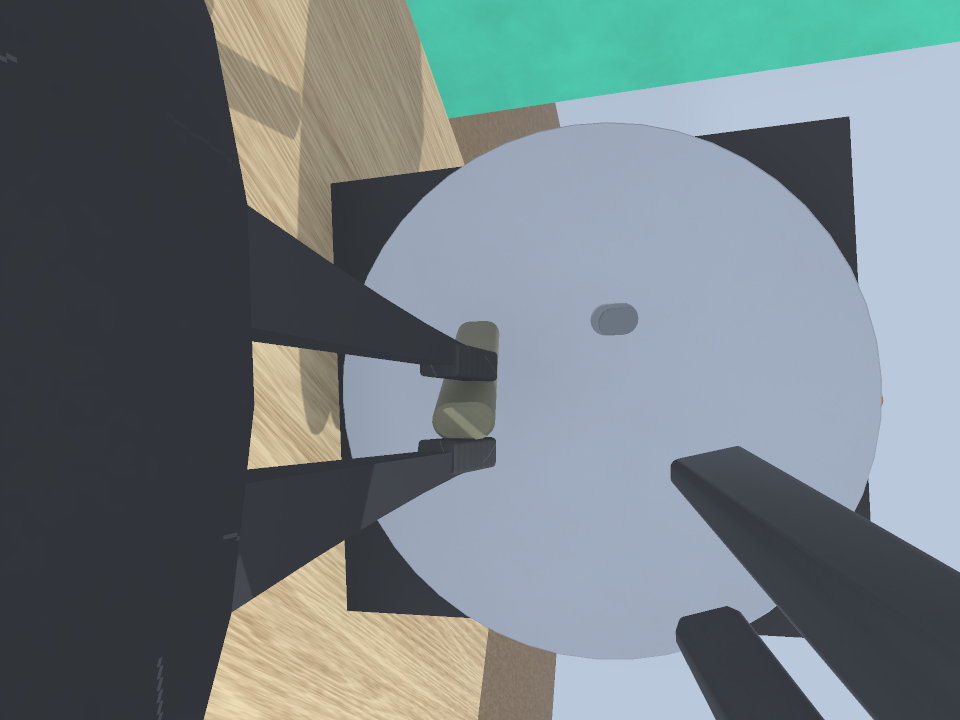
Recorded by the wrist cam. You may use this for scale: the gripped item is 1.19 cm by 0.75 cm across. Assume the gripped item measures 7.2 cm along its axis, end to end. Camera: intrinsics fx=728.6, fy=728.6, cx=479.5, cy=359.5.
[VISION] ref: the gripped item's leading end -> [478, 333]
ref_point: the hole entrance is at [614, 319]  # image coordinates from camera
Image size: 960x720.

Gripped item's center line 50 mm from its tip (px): [469, 387]
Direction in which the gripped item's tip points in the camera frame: [0.04, -0.27, 0.96]
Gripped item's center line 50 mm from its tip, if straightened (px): [411, 324]
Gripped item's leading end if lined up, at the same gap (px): [608, 316]
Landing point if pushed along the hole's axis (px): [491, 335]
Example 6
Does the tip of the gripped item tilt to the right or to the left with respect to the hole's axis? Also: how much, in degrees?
Left, 14°
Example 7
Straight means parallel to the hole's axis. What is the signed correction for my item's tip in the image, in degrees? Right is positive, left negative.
14°
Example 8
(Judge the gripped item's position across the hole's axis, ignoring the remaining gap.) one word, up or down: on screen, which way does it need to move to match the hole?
up
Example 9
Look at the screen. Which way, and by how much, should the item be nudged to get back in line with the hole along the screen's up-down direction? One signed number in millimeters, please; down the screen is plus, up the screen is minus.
-4.2 mm
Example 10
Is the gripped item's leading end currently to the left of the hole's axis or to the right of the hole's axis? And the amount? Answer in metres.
Left, 0.0365 m
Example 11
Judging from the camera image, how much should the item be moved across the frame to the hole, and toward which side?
36.5 mm toward the right
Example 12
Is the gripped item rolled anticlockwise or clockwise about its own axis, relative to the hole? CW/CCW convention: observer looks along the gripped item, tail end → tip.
Clockwise
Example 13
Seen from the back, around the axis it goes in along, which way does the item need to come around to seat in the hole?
Counterclockwise
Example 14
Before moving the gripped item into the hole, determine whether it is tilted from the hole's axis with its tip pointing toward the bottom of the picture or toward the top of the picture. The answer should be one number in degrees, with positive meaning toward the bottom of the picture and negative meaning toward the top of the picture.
-16
